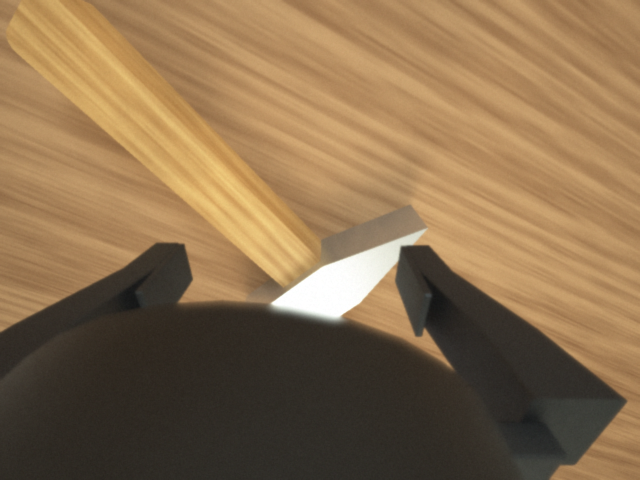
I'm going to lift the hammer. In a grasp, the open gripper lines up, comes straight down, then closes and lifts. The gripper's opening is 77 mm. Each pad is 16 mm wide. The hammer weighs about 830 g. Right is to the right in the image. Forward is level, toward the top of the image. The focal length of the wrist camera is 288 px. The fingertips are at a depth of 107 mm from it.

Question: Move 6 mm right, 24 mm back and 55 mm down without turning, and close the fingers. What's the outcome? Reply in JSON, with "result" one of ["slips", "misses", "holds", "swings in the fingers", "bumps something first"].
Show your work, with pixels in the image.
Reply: Open fingertips: [246, 245] and [380, 246]
Their height above the table: 14 mm
Way in: a finger hits the hammer at [385, 273].
Answer: {"result": "bumps something first"}

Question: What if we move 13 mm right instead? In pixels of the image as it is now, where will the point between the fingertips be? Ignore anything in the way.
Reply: [329, 262]

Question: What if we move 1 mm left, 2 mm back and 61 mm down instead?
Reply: [300, 206]

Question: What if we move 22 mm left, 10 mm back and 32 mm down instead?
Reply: [255, 244]
